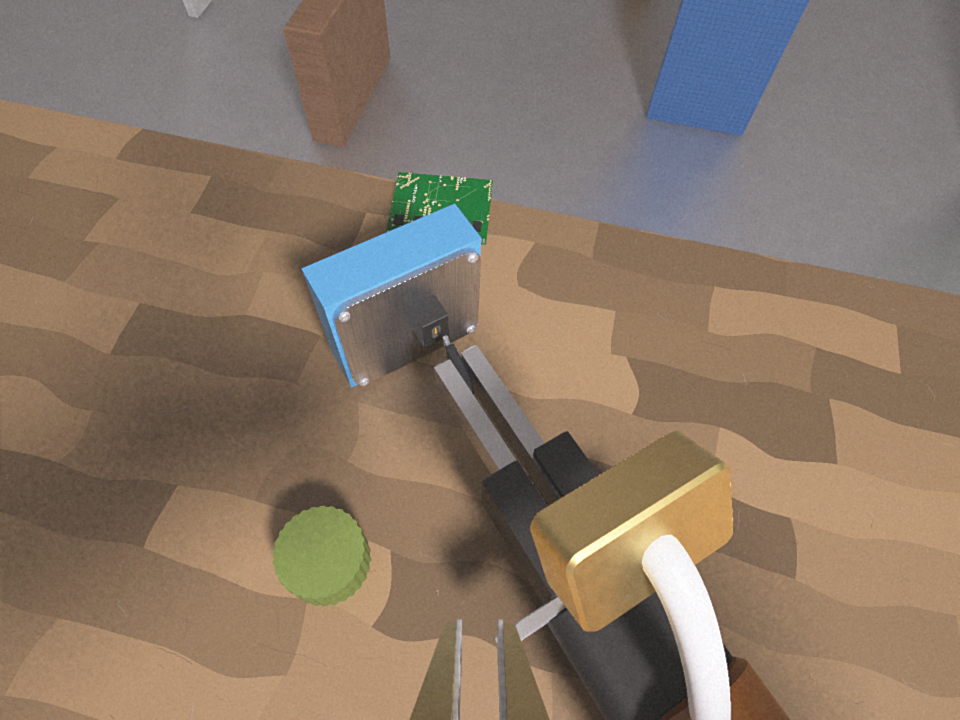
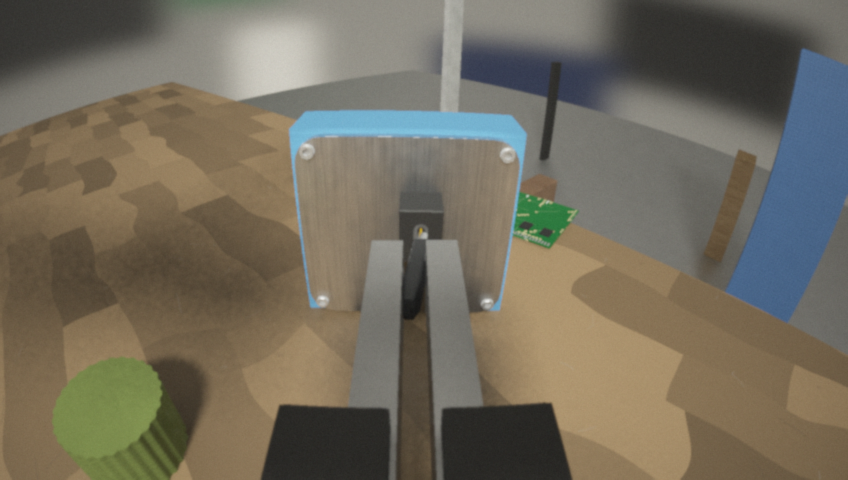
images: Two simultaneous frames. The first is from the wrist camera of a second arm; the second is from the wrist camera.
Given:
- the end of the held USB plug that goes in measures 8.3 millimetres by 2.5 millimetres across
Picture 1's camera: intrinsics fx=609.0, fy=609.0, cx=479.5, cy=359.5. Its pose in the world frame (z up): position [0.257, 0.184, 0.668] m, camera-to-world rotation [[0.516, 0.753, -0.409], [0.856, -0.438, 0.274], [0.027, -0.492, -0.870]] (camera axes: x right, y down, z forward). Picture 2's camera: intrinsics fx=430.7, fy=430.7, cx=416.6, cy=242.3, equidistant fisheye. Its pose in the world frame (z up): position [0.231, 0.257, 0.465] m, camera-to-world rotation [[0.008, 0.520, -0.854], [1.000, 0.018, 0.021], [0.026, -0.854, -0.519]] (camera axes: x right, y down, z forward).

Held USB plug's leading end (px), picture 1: (445, 339)
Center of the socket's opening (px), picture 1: (436, 331)
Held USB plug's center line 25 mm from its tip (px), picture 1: (462, 377)
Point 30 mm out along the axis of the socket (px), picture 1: (464, 373)
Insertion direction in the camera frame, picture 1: [-0.52, -0.75, 0.41]
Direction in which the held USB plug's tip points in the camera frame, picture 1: [-0.39, -0.81, 0.44]
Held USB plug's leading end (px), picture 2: (423, 242)
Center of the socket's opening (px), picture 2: (420, 237)
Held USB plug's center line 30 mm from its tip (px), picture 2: (411, 296)
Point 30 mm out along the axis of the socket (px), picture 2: (422, 287)
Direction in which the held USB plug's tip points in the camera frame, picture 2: [0.13, -0.51, 0.85]
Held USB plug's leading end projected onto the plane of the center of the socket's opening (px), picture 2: (423, 230)
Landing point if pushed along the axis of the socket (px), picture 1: (437, 328)

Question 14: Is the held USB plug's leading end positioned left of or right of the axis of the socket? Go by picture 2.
Right

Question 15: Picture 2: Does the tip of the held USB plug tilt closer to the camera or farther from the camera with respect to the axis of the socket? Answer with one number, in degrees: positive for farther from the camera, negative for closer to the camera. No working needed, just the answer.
0

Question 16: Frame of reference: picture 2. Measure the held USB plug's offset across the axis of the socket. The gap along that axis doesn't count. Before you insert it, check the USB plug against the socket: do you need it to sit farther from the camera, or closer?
Farther

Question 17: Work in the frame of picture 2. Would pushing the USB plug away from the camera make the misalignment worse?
No

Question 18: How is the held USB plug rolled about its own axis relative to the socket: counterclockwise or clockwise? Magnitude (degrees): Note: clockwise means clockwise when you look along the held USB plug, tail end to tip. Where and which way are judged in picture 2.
Counterclockwise, 2°

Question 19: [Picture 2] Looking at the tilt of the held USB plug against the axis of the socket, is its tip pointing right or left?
Right

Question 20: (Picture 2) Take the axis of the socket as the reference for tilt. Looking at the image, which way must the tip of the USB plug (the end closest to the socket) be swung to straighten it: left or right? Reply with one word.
left

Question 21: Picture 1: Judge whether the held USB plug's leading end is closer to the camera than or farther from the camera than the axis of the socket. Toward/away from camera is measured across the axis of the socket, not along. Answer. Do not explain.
Closer
